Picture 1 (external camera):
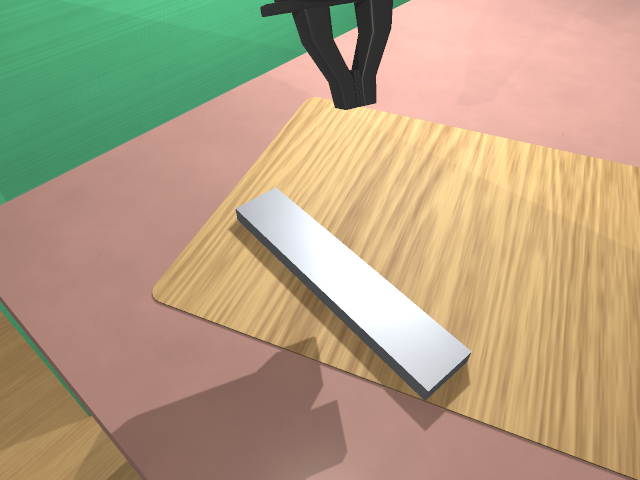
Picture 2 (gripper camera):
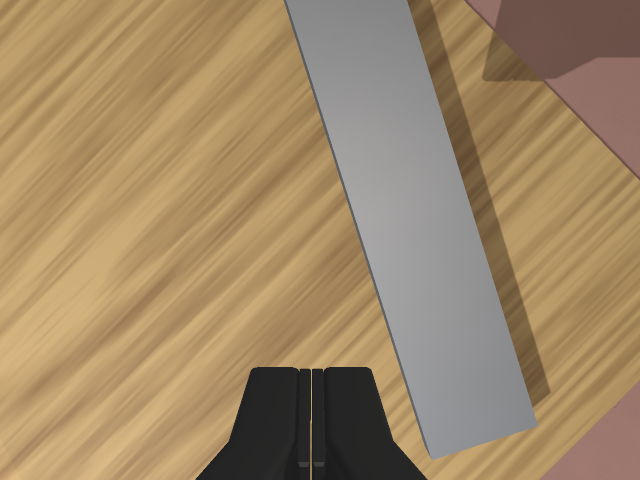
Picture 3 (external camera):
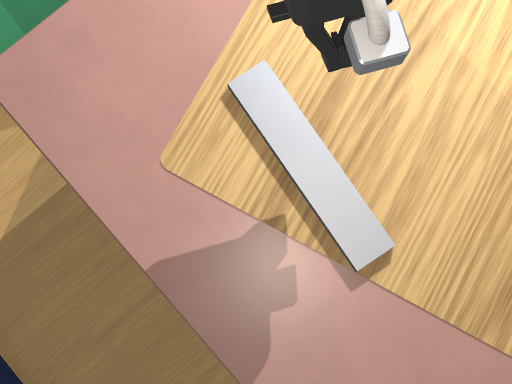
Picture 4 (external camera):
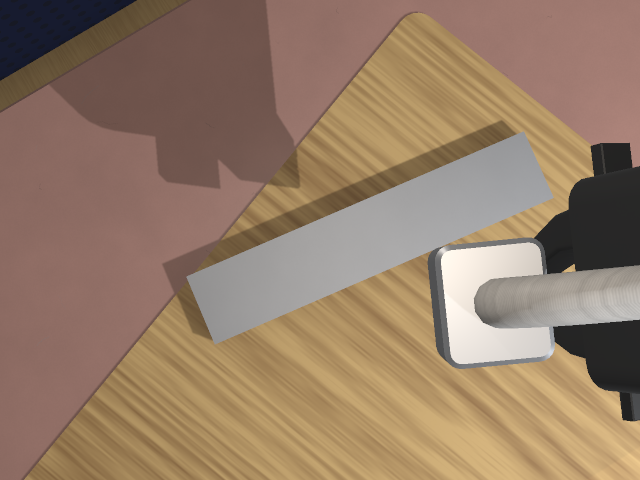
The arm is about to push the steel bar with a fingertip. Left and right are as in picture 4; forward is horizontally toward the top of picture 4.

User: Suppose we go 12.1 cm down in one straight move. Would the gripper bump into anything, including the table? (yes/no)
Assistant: yes
